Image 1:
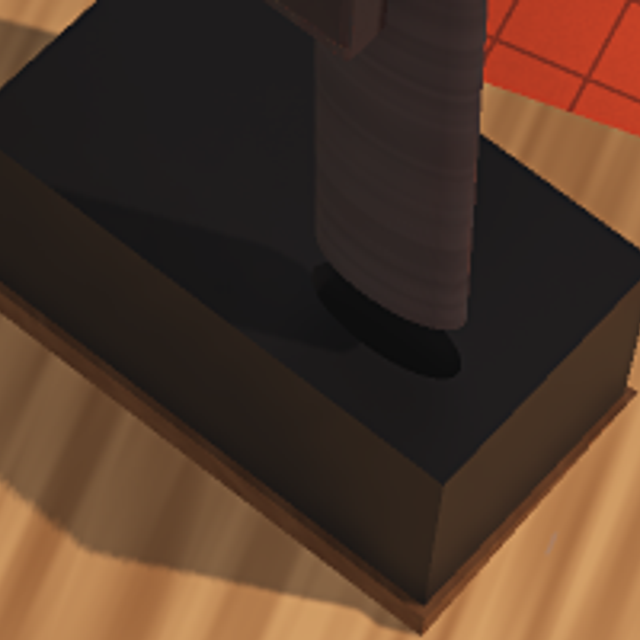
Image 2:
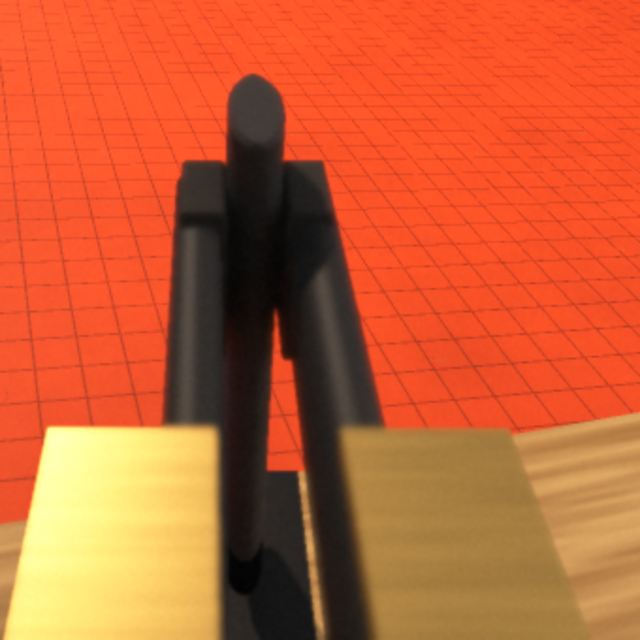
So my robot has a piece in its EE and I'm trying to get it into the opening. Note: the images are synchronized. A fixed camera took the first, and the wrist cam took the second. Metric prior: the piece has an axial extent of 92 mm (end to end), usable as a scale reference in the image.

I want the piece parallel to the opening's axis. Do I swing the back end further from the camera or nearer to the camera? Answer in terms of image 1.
nearer
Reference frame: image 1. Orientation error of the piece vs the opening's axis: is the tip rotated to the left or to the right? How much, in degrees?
right, 3°
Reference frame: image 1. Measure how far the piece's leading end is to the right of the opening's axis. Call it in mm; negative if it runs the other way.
-0.1
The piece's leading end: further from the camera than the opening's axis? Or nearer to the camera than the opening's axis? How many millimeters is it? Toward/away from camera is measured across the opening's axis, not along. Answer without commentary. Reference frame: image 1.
0.0 mm
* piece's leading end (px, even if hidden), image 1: (390, 277)
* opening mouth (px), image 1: (385, 320)
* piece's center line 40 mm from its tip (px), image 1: (397, 76)
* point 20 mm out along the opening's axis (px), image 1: (396, 233)
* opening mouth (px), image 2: (241, 546)
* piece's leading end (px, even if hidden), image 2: (242, 513)
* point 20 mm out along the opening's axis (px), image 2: (243, 476)
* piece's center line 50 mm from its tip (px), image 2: (248, 324)
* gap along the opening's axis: 9.9 mm
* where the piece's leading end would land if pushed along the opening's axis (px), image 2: (241, 546)
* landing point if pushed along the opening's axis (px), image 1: (385, 320)
